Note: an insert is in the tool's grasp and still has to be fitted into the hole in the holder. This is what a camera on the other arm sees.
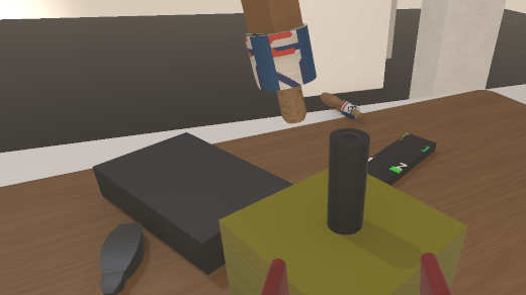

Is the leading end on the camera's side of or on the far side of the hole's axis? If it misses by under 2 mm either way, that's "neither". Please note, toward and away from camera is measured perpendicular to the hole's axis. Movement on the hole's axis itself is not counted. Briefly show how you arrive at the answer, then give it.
Leading end at (295, 119), hole at (349, 137)
Gap along the axis ≈ 19.1 mm
Pushed straight in, it lands at (297, 185)
Its miss has a component of 49.2 px towards the camera
Scale that way ≈ 1.64 px/mm
Offset = 49.2 / 1.64 = 30.0 mm
Final answer: Camera's side

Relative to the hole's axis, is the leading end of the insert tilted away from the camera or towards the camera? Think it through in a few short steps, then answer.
Leading end at (295, 119)
20 mm back along its center line: (276, 34)
If it were straight, that would be at (293, 34)
The difference has a component of 1.3 px away from the camera
At about 1.12 px/mm, that's 1.3 / 1.12 = 1.2 mm
Its tail end leans asin(1.2 / 20) = 3° that way, so its leading end points towards the camera
Final answer: Towards

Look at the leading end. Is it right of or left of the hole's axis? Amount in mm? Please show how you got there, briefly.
Leading end at (295, 119), hole at (349, 137)
Gap along the axis ≈ 19.1 mm
Pushed straight in, it lands at (297, 185)
Its miss has a component of 50.8 px left
Scale that way ≈ 3.32 px/mm
Offset = 50.8 / 3.32 = 15.3 mm
Final answer: Left, 15.3 mm

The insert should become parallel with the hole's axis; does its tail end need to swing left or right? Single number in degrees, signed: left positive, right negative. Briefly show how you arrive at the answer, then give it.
Leading end at (295, 119)
20 mm back along its center line: (276, 34)
If it were straight, that would be at (293, 34)
The difference has a component of 17.3 px left
At about 4.66 px/mm, that's 17.3 / 4.66 = 3.7 mm
Its tail end leans asin(3.7 / 20) = 11° that way, so its leading end points right
Final answer: -11
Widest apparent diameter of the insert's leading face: 19 px
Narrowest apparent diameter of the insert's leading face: 6 px
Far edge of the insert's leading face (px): (296, 116)
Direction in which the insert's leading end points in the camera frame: [0.14, 0.87, 0.47]
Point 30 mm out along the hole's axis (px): (354, 45)
